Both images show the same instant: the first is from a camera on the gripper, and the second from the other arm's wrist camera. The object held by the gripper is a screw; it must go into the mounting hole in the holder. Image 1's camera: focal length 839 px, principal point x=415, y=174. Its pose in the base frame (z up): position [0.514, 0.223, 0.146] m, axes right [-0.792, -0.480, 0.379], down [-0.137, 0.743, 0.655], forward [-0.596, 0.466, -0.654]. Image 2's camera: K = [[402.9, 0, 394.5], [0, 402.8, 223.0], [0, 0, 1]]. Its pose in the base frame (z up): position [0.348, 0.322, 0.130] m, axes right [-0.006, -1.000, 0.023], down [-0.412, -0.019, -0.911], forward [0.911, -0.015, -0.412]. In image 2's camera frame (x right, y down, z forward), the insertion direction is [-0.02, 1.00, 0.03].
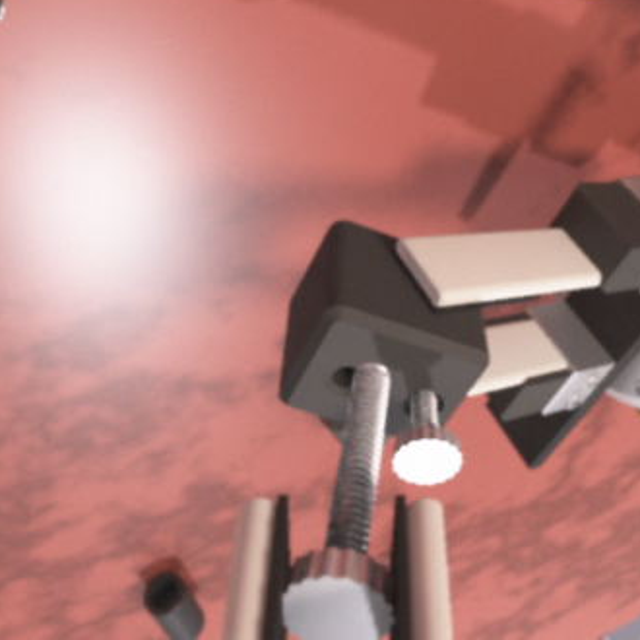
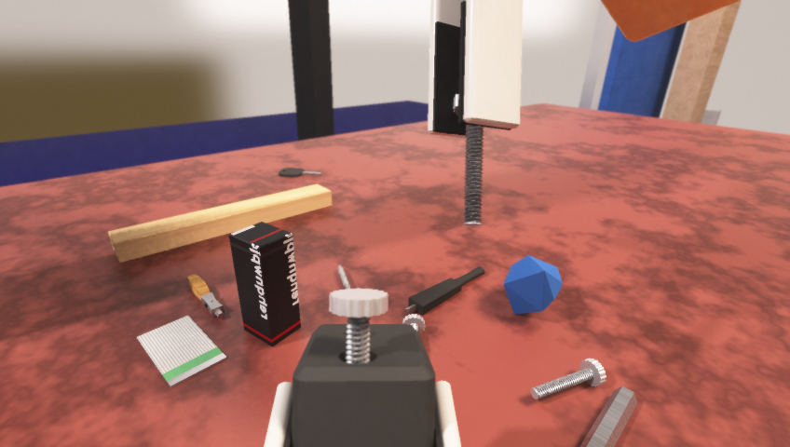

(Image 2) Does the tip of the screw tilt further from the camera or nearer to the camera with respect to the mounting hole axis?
Nearer
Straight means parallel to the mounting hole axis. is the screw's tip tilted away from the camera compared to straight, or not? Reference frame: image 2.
no
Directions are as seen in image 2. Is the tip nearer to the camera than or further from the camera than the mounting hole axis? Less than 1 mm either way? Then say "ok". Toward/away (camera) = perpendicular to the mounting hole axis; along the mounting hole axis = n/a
Further
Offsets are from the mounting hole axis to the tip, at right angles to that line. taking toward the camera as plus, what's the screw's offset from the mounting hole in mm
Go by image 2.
-11.8 mm
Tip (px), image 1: x=372, y=375
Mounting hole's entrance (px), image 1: x=347, y=382
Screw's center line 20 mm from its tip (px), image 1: x=354, y=492
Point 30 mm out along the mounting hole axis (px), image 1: x=342, y=529
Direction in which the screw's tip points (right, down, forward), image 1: [0.06, -0.48, 0.88]
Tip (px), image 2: x=472, y=225
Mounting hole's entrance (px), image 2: x=359, y=333
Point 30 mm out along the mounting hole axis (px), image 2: x=361, y=210
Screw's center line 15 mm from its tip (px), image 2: x=473, y=170
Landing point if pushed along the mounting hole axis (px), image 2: x=470, y=324
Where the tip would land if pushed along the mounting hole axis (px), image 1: x=372, y=253
